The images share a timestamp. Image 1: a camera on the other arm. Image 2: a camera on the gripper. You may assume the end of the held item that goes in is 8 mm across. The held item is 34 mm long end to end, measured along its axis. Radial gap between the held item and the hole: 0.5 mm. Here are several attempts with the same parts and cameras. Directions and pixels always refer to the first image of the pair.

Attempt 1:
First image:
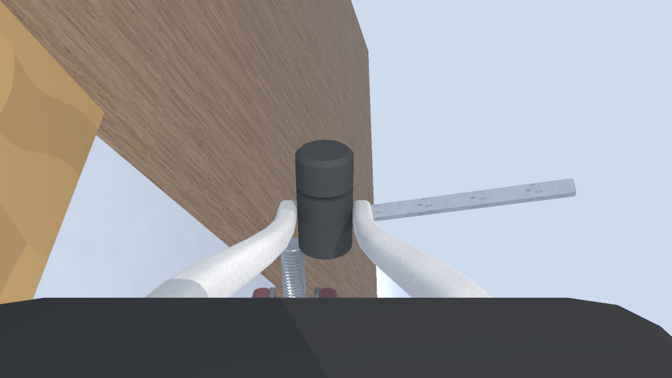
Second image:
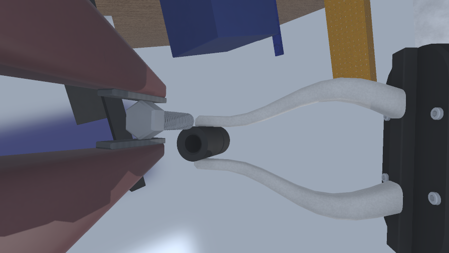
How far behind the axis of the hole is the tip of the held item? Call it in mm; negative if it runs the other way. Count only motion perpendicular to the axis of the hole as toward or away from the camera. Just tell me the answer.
+2.7
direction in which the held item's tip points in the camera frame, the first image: [0.00, -0.87, -0.49]
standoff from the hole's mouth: 1.6 mm

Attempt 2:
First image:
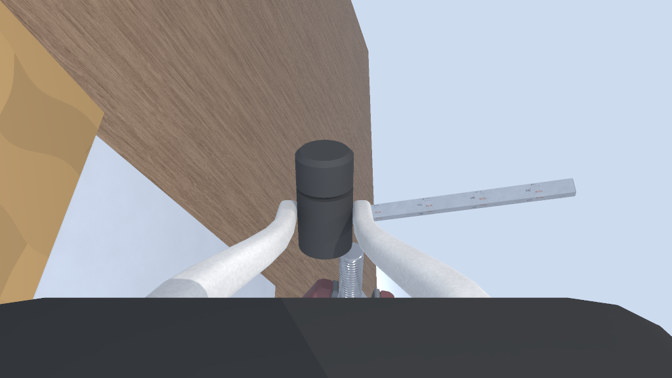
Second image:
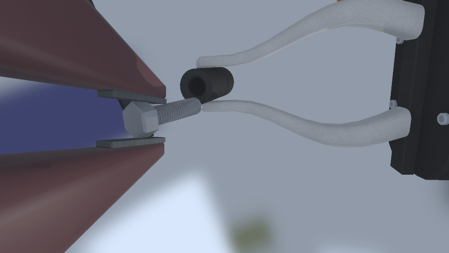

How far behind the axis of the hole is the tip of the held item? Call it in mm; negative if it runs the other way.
-0.4
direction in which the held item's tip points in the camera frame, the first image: [0.00, -0.73, -0.68]
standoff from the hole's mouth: 2.6 mm
